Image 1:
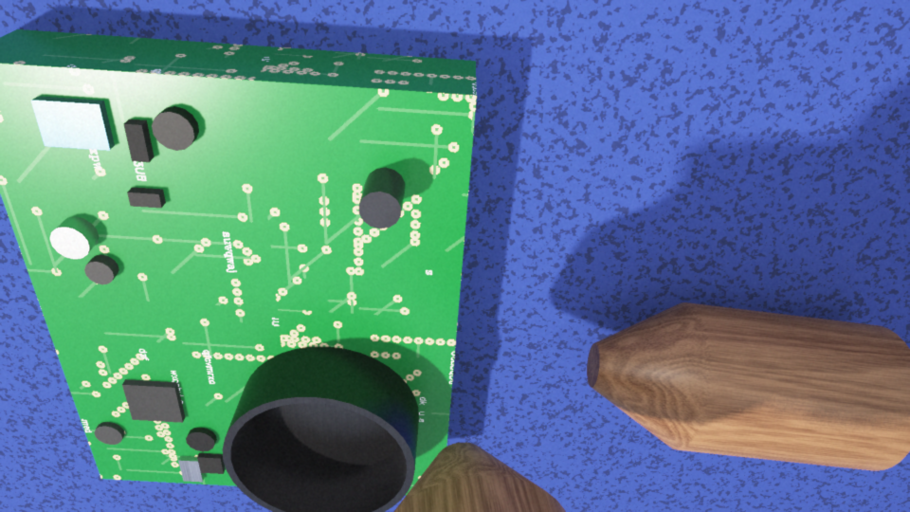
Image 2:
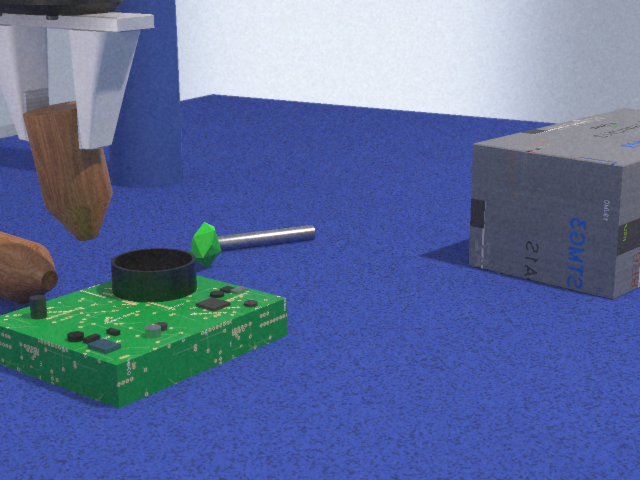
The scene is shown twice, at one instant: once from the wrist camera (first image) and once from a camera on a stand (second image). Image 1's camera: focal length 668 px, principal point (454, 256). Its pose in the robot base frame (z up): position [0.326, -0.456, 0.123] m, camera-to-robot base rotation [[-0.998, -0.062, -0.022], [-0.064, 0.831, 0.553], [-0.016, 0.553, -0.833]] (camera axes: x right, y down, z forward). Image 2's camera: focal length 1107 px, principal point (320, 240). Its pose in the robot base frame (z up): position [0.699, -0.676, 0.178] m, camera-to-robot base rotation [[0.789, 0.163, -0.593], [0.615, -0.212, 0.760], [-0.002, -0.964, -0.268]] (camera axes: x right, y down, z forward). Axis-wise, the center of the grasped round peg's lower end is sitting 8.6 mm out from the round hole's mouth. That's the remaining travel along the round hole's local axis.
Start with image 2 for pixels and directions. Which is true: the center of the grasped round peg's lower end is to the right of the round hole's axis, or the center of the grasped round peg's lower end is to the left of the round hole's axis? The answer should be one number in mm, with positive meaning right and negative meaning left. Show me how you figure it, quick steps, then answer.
Tip at (88, 237), round hole at (153, 259)
Gap along the axis ≈ 8.6 mm
Pushed straight in, it lands at (89, 256)
Its miss has a component of 64.1 px left
Scale that way ≈ 2.25 px/mm
Offset = 64.1 / 2.25 = 28.5 mm
=> -28.5
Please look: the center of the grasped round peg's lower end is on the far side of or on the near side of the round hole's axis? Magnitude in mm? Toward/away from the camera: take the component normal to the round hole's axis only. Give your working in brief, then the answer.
Image 2: tip at (88, 237), round hole at (153, 259)
Image 1: tip at (460, 461), round hole at (319, 465)
Let g be the gap along the axis, d the offset away from image 2's camera, and s the offset to the right in image 2
s ≈ -28.5 mm
In image 2 it looks 11.2 mm out along the axis: 0.96 g + 0.28 d + 0.01 s = 11.2
In image 1 it looks 24.0 mm across the axis (right is positive): 0.86 d - 0.51 s = 24.0
Solving: g = 8.8 mm, d = 11.0 mm
=> 11.0 mm to the far side
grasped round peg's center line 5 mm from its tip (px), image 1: (464, 483)
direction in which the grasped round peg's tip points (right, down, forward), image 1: [-0.11, -0.46, 0.88]
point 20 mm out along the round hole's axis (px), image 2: (151, 216)
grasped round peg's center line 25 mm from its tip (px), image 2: (75, 184)
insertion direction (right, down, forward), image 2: [0.00, 0.96, 0.27]
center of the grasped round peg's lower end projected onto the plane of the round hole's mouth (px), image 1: (461, 424)
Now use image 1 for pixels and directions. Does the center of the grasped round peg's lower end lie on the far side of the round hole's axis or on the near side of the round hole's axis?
near side
